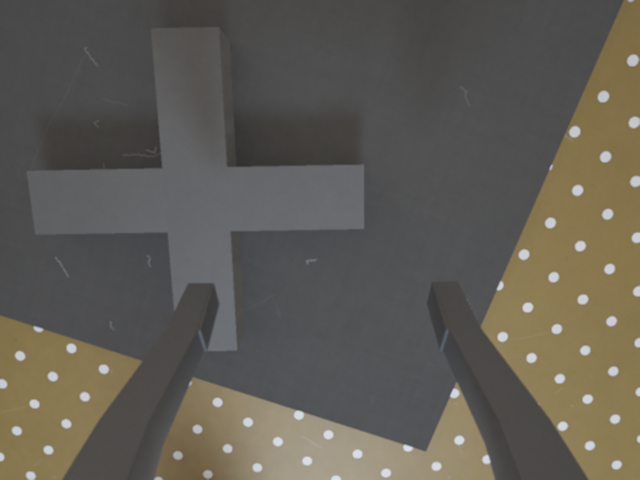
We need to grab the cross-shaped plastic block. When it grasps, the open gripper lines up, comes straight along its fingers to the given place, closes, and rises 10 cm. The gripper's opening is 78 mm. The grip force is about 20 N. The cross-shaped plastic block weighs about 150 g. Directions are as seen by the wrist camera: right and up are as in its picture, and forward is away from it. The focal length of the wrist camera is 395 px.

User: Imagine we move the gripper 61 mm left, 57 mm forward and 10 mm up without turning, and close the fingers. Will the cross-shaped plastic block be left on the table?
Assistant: No

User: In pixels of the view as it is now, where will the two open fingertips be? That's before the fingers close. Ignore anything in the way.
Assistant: (126, 260) and (278, 259)

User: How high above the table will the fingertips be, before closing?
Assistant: 8 mm
